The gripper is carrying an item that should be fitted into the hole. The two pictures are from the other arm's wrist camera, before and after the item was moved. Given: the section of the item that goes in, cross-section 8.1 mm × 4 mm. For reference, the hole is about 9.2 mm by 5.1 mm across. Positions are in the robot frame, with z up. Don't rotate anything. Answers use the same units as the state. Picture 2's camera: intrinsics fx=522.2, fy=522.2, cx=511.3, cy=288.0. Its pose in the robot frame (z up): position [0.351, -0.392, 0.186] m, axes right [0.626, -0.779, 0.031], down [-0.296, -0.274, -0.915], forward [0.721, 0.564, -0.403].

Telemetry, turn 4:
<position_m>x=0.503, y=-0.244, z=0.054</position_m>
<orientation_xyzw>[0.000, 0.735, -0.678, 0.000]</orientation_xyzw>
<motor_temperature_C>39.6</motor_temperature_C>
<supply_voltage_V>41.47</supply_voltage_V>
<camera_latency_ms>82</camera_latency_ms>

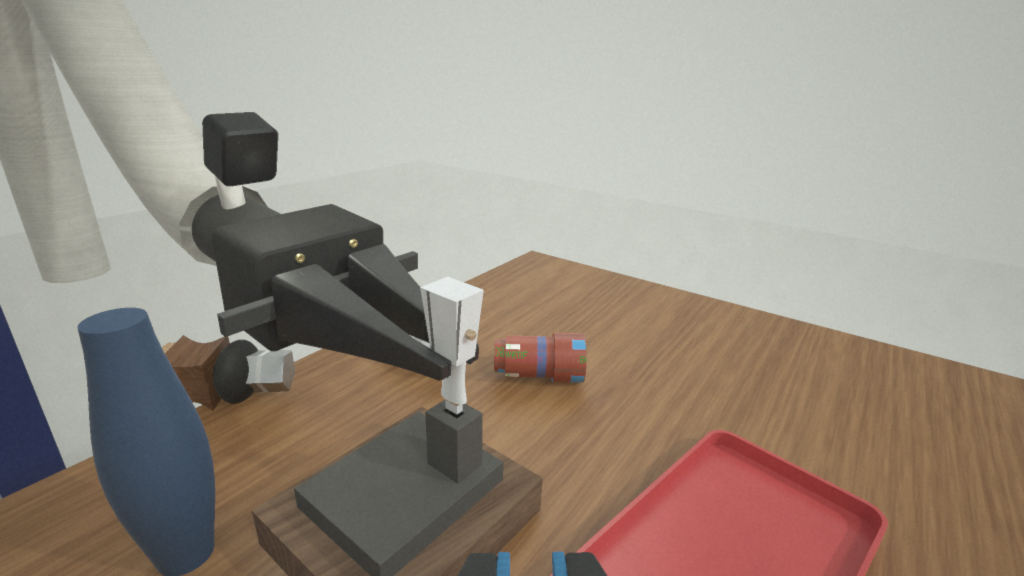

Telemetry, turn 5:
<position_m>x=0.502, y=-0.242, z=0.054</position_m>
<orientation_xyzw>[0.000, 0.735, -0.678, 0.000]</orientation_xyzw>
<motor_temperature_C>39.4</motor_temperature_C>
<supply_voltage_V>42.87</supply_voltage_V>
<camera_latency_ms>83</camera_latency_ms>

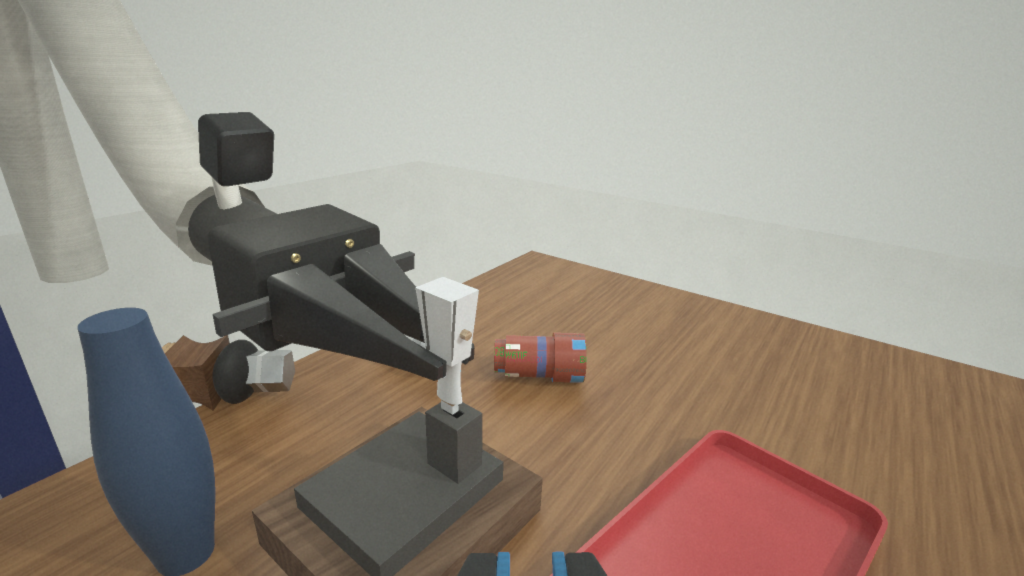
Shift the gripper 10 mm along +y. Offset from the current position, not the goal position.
x=0.000, y=0.010, z=0.000
